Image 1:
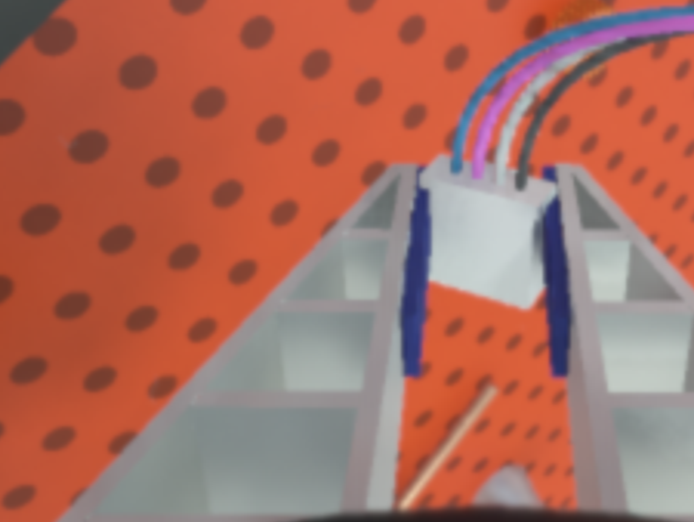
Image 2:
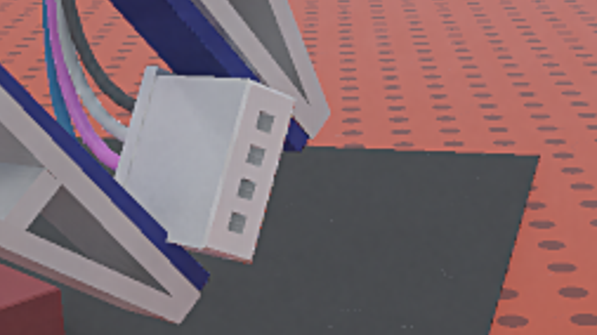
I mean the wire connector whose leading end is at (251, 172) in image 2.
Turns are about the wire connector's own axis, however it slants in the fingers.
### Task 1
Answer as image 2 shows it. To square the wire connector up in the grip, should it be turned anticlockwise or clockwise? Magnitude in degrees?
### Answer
Clockwise, 25 degrees

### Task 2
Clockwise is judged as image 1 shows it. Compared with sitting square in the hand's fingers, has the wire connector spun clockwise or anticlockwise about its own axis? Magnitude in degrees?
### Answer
Clockwise, 25 degrees

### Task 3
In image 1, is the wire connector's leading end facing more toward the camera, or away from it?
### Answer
Away
